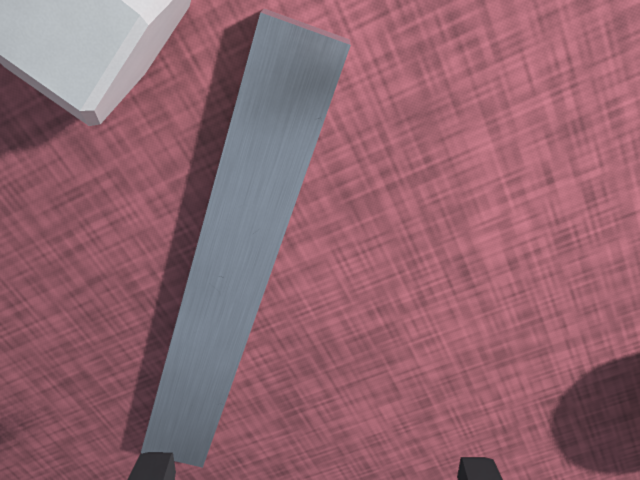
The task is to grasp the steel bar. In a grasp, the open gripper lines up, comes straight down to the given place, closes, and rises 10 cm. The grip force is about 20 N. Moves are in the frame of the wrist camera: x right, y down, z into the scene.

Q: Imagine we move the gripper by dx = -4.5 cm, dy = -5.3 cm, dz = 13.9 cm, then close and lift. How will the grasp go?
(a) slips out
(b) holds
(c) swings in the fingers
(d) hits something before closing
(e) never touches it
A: c

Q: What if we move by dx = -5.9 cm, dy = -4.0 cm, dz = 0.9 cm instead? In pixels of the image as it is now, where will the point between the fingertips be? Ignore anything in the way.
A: [77, 285]

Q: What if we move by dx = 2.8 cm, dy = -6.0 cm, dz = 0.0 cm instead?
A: [437, 202]

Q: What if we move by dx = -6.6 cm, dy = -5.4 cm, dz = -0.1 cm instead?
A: [28, 229]

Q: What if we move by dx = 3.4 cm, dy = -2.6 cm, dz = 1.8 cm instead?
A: [446, 335]

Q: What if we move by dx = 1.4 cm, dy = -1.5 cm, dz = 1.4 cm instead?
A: [373, 381]
